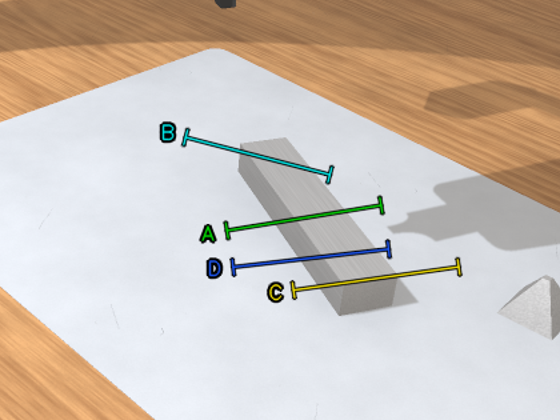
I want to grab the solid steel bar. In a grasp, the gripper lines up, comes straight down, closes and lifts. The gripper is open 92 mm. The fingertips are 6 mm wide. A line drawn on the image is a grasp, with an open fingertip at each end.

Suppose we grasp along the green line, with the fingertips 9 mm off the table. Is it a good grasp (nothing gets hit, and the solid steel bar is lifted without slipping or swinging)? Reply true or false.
true
